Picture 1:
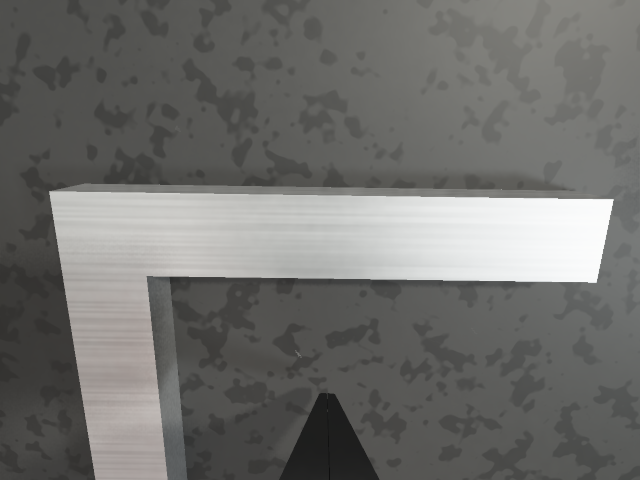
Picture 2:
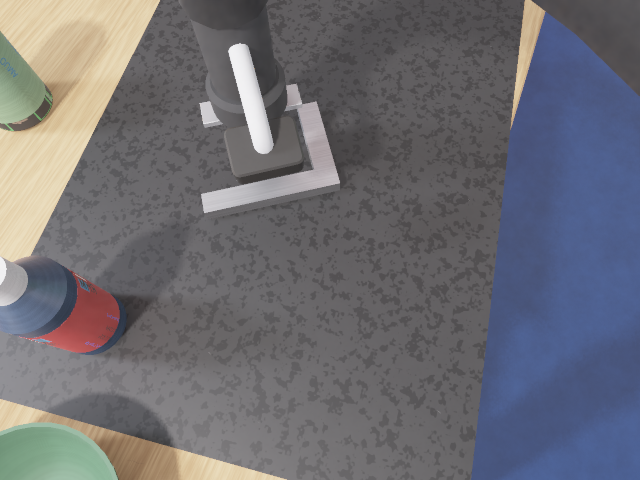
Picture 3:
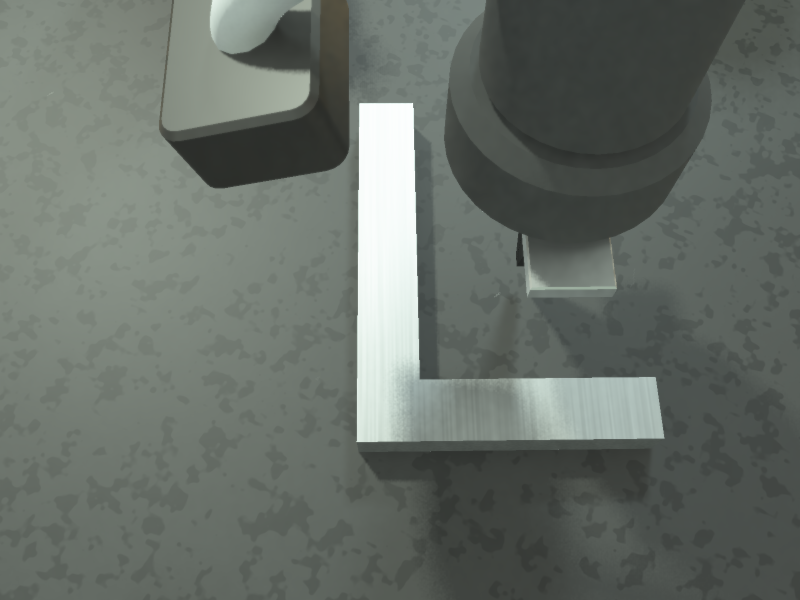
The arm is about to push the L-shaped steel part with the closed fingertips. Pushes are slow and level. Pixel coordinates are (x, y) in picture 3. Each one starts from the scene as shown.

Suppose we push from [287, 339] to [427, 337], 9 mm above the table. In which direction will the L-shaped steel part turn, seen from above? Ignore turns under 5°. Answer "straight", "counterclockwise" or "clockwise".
counterclockwise

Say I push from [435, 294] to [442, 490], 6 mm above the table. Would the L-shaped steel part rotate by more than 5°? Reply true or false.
false

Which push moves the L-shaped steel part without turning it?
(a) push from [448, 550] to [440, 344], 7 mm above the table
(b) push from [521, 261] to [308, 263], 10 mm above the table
(a)
